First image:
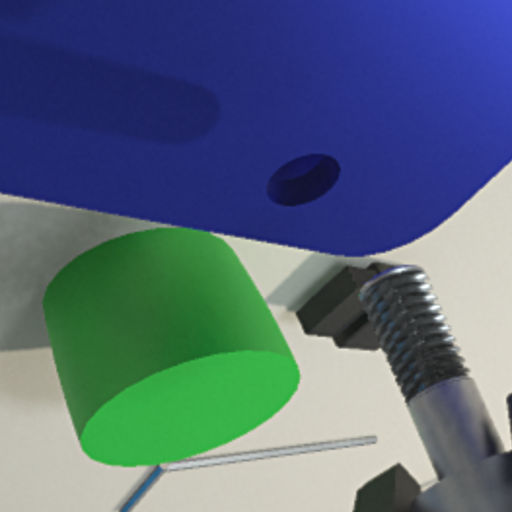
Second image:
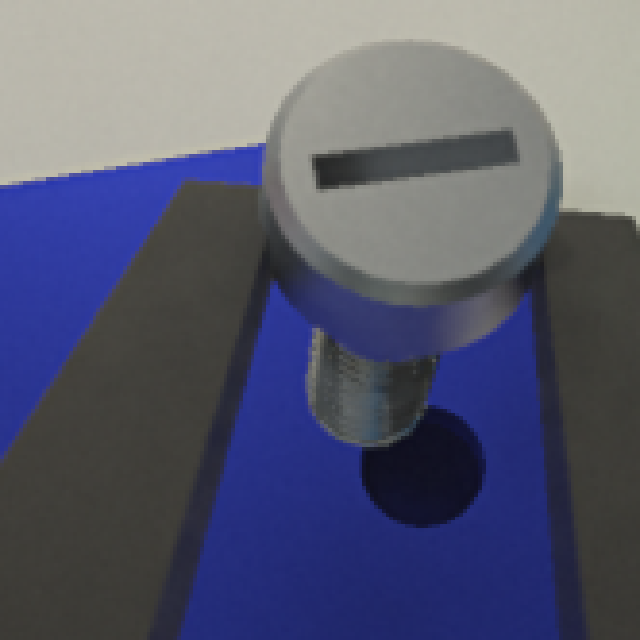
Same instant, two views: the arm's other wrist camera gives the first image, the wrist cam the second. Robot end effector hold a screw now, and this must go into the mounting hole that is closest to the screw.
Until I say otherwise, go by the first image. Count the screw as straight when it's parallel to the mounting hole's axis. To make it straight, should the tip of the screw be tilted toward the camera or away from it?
The tip should be tilted 3° away from the camera.
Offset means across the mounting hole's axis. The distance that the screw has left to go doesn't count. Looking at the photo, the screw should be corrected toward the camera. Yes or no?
No
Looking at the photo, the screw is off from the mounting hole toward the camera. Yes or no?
Yes
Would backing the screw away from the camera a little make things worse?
No
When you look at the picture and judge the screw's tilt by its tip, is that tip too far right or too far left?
The tip is too far right.
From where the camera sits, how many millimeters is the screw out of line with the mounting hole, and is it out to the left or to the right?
4.7 mm, to the right
